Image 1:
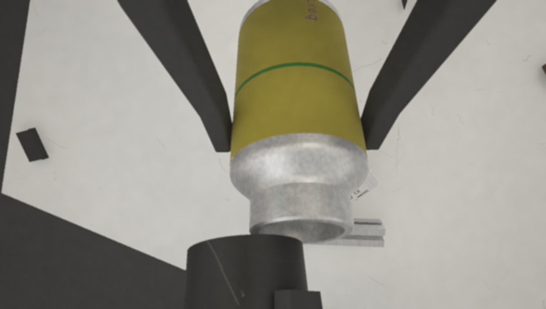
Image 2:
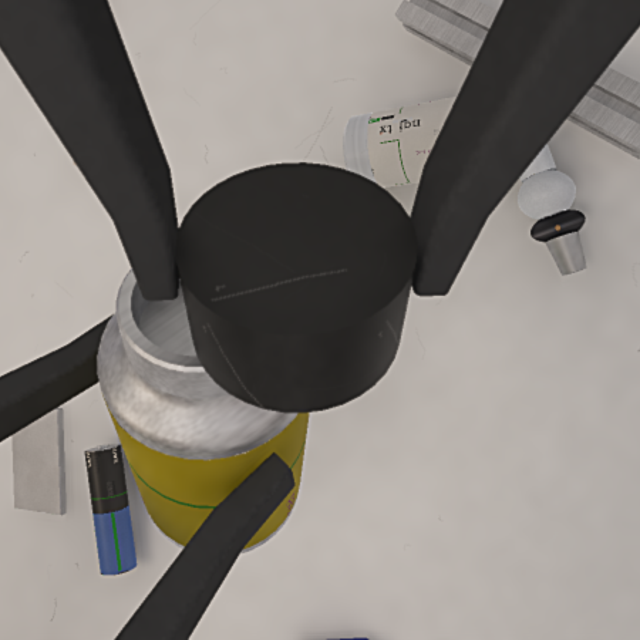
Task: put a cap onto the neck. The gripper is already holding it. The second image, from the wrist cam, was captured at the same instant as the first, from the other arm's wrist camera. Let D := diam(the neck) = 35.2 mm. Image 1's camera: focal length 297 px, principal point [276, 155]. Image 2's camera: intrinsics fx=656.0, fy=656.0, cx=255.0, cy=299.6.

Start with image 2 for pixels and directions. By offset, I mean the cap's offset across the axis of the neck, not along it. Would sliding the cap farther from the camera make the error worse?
No
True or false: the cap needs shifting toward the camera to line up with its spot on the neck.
False
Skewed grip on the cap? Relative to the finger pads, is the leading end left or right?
Right
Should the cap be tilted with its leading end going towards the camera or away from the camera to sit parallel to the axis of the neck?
Away
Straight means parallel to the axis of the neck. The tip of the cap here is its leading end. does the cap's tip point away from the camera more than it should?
no
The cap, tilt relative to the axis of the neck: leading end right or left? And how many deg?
Right, 2.6°
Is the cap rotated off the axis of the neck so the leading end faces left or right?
Right
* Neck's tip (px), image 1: [301, 233]
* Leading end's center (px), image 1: [246, 248]
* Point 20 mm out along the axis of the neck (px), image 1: [304, 299]
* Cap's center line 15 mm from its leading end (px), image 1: [247, 294]
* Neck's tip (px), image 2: [200, 297]
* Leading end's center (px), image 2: [295, 322]
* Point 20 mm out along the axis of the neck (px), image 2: [193, 230]
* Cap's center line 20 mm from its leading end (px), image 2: [295, 251]
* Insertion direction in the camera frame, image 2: [0.00, 0.61, 0.79]
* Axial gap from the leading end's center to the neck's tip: 3.0 mm
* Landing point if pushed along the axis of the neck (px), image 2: [294, 331]
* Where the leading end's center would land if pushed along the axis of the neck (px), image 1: [246, 240]
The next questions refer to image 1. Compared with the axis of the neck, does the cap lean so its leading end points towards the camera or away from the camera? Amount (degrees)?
Away, 0.4°
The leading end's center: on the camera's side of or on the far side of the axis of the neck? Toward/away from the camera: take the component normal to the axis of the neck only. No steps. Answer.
Far side
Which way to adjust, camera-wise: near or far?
Near.
